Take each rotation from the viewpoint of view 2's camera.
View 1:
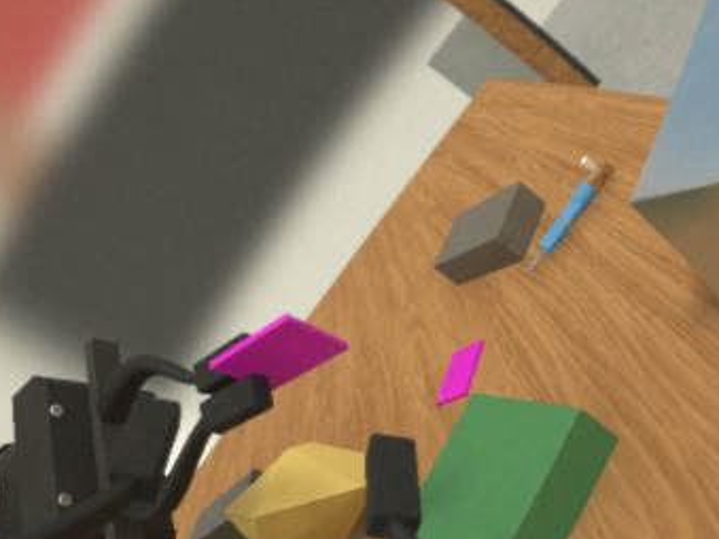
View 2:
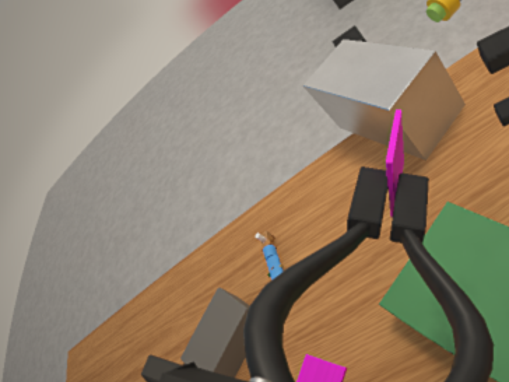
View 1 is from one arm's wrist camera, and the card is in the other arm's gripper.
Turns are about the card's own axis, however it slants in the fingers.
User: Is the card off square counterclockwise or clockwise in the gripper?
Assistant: Counterclockwise
